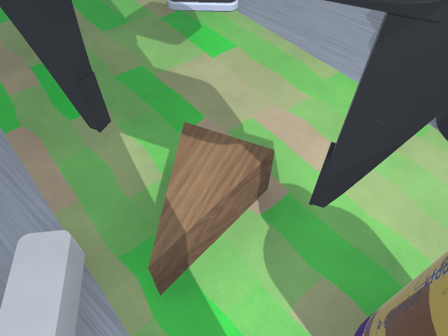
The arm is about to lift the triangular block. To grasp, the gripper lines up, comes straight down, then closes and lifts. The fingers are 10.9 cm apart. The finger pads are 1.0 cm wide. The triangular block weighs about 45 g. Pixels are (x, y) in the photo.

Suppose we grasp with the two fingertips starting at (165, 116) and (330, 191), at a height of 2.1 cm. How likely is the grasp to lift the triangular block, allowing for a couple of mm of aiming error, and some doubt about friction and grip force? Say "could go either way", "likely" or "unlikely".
could go either way
